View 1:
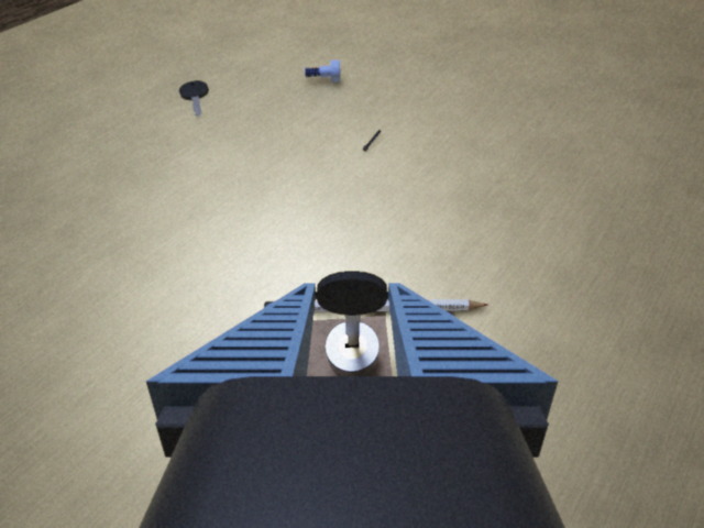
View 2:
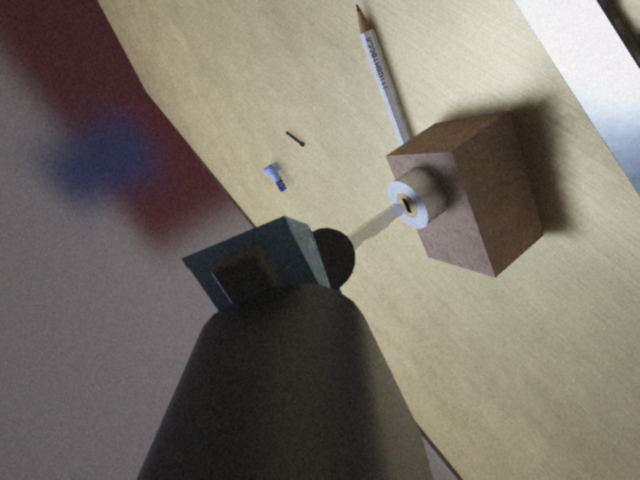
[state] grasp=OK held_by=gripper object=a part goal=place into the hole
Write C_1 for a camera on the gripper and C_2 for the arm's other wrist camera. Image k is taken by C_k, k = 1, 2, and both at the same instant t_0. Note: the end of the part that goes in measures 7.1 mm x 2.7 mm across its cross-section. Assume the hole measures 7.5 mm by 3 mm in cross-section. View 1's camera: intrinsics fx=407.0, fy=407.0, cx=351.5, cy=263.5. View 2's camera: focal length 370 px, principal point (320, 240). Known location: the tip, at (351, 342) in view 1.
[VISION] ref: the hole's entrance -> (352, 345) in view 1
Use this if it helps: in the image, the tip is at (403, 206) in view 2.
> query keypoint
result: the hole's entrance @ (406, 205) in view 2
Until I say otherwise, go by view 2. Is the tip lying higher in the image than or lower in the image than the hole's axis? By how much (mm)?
Higher, 0.3 mm
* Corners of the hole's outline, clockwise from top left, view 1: (344, 342), (360, 341), (360, 347), (344, 348)
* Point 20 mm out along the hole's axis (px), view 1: (351, 326)
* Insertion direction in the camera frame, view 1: [0.02, 0.57, 0.82]
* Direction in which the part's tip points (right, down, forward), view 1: [0.00, 0.57, 0.82]
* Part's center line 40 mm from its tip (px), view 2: (333, 255)
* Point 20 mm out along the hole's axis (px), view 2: (373, 230)
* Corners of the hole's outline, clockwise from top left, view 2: (401, 198), (405, 198), (412, 213), (407, 212)
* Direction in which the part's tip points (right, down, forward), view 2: [0.80, -0.53, 0.28]
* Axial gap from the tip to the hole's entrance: 1.1 mm
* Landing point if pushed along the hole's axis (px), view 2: (405, 205)
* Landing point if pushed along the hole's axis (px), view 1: (352, 343)
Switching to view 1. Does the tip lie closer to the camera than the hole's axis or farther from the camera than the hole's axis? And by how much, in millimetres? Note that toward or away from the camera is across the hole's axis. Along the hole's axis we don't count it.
Farther, 0.8 mm
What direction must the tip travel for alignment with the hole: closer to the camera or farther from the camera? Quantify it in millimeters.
Closer, 0.8 mm
